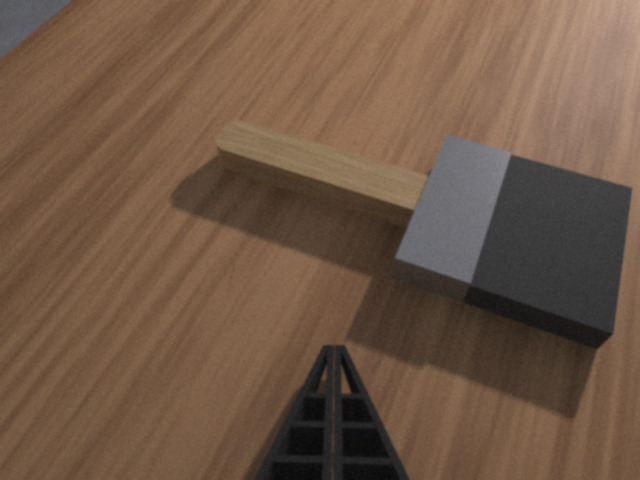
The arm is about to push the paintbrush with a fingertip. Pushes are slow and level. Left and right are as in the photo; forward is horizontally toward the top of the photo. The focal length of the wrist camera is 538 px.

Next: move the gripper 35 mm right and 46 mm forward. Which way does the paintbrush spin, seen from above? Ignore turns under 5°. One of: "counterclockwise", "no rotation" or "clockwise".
no rotation
